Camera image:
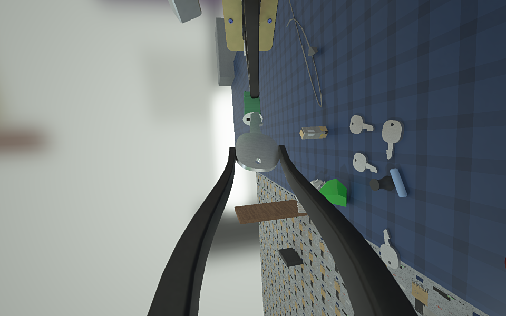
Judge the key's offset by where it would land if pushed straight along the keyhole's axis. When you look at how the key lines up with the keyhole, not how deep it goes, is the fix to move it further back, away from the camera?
Yes
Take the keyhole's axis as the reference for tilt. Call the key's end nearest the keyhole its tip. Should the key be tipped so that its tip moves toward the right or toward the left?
Its tip should move toward the left.
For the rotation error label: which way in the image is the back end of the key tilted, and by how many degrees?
Left, 2°
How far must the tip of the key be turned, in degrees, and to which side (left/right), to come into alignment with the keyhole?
2 degrees, left
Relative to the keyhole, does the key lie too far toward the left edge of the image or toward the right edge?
It lies too far toward the right edge.
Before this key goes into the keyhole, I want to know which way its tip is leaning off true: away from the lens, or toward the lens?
Away from the lens
